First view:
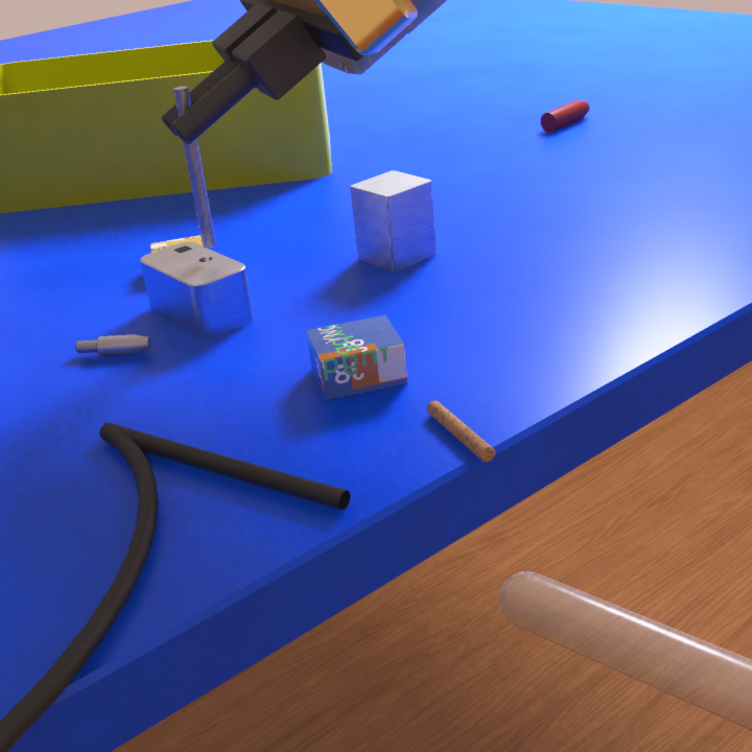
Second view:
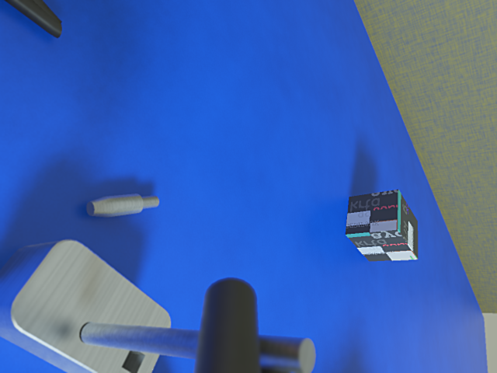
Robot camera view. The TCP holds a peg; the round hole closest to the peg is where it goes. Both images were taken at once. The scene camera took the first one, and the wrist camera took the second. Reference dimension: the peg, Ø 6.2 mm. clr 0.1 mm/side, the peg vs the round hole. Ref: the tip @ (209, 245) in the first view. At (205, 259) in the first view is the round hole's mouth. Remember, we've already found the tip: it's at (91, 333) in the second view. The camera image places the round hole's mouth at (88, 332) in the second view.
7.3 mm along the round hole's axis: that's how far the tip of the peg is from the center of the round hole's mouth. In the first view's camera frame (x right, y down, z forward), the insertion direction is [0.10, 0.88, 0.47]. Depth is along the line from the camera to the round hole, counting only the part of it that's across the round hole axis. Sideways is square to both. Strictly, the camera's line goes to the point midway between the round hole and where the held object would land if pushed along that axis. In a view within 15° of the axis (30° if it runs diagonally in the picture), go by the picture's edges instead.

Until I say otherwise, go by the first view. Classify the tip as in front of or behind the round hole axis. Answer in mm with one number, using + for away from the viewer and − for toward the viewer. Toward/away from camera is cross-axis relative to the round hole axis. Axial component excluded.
-2.3
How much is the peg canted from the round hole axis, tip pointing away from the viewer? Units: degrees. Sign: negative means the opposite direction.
0
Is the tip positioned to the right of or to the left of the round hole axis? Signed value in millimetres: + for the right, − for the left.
2.9
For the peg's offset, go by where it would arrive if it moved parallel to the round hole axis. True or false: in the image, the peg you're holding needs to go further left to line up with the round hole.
True
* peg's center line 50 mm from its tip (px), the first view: (189, 138)
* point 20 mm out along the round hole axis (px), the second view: (128, 336)
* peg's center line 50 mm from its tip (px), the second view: (219, 346)
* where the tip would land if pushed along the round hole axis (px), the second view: (77, 331)
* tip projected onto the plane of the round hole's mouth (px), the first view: (212, 260)
